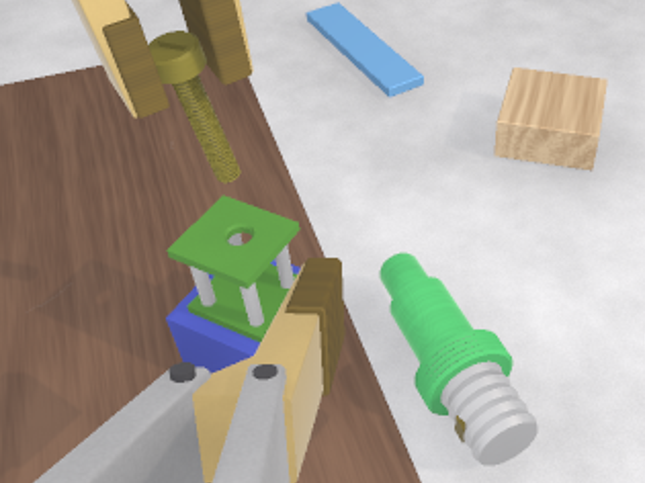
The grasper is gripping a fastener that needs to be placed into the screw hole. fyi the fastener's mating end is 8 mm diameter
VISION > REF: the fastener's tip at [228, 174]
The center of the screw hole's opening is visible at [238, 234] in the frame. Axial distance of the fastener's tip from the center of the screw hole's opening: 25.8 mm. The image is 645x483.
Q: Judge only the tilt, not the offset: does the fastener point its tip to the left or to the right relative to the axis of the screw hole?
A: Right

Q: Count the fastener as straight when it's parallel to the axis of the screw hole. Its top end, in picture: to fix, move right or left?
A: right

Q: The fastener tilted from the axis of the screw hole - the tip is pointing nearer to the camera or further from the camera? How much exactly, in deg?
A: 1.0° further

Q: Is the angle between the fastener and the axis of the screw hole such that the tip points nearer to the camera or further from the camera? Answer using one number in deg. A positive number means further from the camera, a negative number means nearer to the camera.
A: 1.0

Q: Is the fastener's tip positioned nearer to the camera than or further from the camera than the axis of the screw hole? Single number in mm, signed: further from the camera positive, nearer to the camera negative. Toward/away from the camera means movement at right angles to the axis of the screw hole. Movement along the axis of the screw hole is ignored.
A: 0.2

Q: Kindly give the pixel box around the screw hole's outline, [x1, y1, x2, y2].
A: [225, 225, 251, 243]

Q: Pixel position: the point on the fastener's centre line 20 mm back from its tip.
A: [206, 126]

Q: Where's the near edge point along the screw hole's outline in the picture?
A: [241, 242]

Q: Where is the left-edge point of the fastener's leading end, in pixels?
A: [216, 178]

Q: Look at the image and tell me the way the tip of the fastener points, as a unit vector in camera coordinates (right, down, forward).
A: [0.13, 0.63, 0.77]

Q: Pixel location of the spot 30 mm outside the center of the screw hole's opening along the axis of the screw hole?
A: [221, 165]

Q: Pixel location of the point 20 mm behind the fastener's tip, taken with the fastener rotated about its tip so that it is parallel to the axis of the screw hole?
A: [215, 122]

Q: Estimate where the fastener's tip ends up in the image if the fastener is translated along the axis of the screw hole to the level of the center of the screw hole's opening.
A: [243, 233]

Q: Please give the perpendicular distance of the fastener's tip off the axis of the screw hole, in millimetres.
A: 1.6
